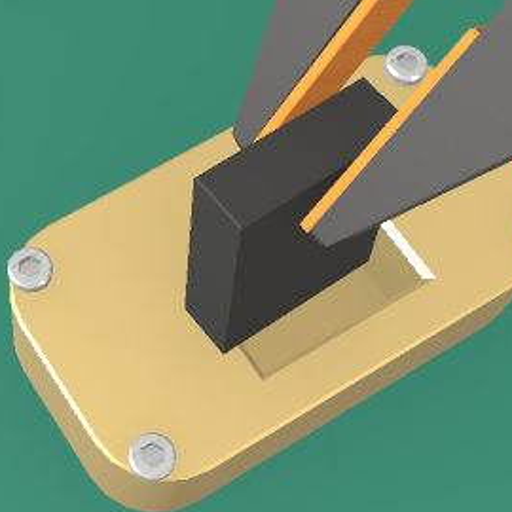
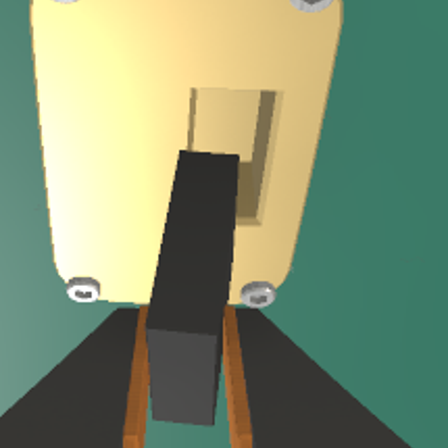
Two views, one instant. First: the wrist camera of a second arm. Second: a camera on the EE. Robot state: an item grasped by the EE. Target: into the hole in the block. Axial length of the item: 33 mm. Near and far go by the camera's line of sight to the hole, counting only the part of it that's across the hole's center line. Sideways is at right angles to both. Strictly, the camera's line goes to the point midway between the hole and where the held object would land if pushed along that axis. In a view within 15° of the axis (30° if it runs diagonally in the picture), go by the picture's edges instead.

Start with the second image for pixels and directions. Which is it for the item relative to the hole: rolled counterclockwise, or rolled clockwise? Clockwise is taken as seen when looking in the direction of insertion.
Counterclockwise
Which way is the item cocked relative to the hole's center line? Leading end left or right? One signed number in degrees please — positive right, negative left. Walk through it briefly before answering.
Leading end at x=208, y=209
30 mm back along its center line: x=184, y=365
If it were straight, that would be at x=212, y=368
The difference has a component of 27.7 px left
At about 7.34 px/mm, that's 27.7 / 7.34 = 3.8 mm
Its rear end leans asin(3.8 / 30) = 7° that way, so its leading end points right
Answer: 7
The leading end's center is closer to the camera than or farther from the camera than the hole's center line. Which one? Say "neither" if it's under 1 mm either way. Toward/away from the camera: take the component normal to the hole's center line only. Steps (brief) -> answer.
The second image: leading end at x=208, y=209, hole at x=229, y=163
The first image: leading end at x=276, y=285, hole at x=322, y=290
Let g be the gap along the axis, d the offset away from the second image's camera, and s the offset to the right in the second image
s ≈ -3.8 mm
In the second image it looks 7.3 mm out along the axis: 0.71 g + 0.7 d + 0.01 s = 7.3
In the first image it looks -2.2 mm out along the axis: 0.44 g - 0.82 d - 0.36 s = -2.2
Solving: g = 4.0 mm, d = 6.5 mm
Answer: Farther
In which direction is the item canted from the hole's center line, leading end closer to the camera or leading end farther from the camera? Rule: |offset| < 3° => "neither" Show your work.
If it were straight, the item would be seen about 49° from end-on
It's seen about 48° from end-on
Its rear end leans 49 - 48 = 1° closer to the camera, so its leading end points farther from the camera
Answer: neither
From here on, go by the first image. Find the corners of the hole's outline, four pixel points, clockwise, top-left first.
x=217, y=305, x=377, y=214, x=425, y=276, x=264, y=371
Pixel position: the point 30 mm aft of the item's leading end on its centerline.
x=301, y=163
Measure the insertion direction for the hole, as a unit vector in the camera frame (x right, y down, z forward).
[-0.01, 0.39, 0.92]
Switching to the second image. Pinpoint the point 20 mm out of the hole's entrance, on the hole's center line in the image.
x=235, y=261
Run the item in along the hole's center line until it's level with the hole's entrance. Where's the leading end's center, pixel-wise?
x=207, y=191
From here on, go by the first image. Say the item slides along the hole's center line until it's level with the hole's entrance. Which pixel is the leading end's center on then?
x=272, y=296
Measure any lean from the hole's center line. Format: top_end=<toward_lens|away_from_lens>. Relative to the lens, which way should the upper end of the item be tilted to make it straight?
top_end=toward_lens
